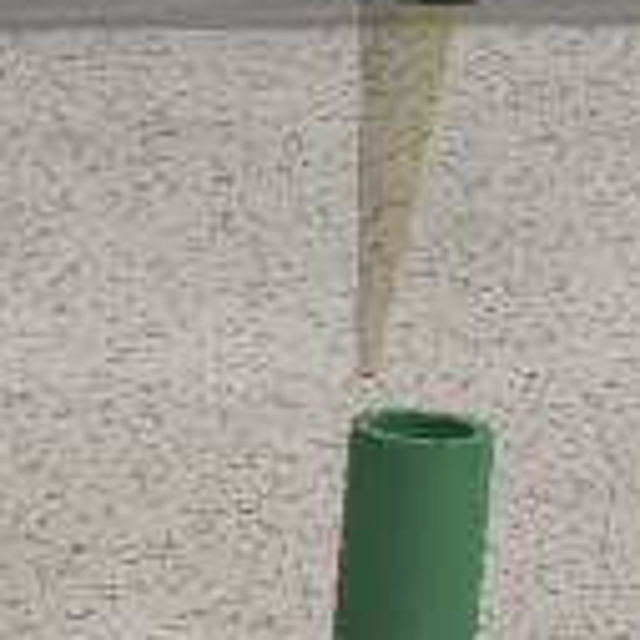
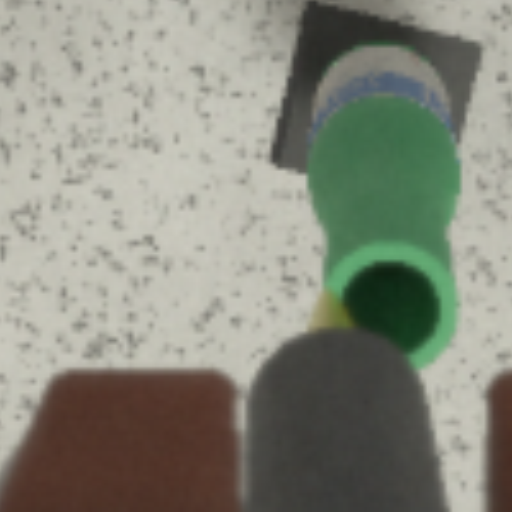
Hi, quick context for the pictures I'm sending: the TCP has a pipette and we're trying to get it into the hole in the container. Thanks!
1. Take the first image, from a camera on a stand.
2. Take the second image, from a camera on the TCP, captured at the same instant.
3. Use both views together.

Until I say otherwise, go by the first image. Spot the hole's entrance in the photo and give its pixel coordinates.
(423, 426)
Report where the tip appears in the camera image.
(365, 374)
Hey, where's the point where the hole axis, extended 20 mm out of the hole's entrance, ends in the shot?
(447, 151)
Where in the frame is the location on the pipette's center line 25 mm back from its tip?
(407, 28)
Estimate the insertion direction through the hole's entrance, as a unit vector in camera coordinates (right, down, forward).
[-0.08, 0.97, 0.22]
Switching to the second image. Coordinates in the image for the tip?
(327, 299)
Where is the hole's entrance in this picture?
(389, 309)
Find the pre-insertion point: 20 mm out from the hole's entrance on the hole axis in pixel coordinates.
(393, 381)
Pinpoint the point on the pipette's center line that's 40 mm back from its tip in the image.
(341, 472)
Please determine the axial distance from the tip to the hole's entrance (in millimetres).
3.9 mm
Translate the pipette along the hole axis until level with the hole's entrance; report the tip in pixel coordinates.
(328, 286)
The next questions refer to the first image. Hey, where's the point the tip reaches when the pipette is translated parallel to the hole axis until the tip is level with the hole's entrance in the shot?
(360, 428)
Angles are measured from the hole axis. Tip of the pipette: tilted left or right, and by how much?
Left by 2°
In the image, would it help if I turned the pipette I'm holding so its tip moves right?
Yes
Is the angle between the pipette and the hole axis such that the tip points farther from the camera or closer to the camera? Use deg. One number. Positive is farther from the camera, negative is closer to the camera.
-1
